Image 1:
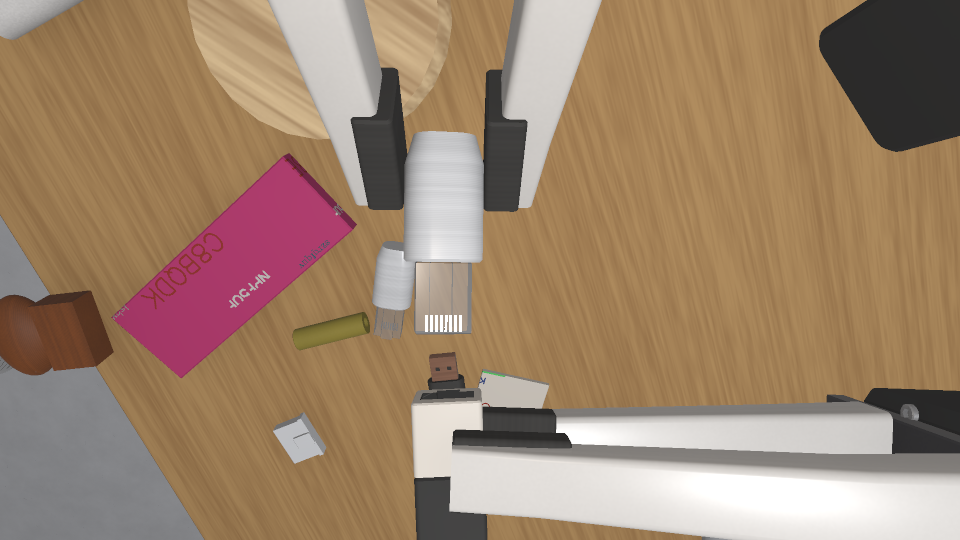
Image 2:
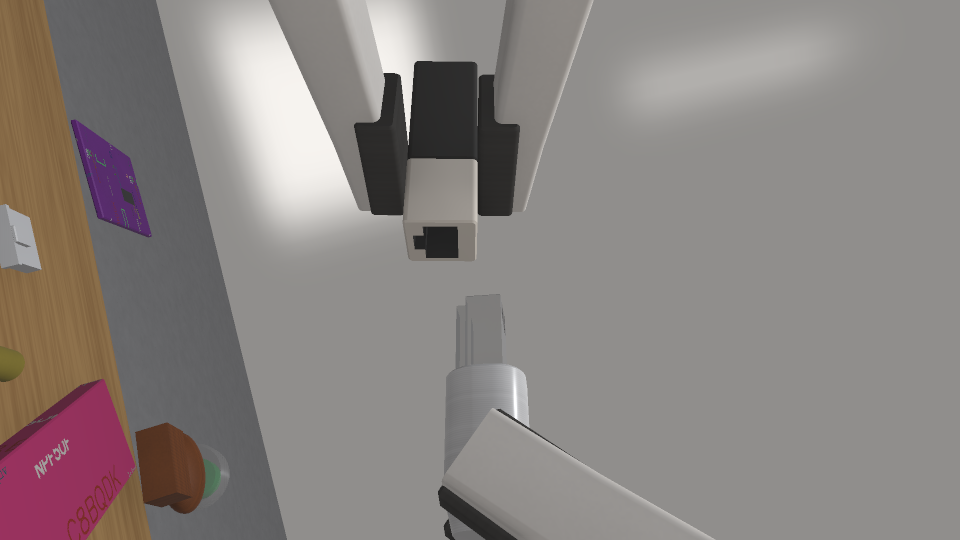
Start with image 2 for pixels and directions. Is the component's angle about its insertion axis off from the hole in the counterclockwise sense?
Yes.

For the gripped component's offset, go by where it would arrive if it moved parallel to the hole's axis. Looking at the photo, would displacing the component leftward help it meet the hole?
Yes

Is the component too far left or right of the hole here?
right

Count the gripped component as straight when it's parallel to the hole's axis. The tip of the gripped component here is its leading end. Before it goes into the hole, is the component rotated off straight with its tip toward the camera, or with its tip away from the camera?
It's rotated with its tip away from the camera.

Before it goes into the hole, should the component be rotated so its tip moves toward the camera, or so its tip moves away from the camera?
It should be rotated so its tip moves toward the camera.
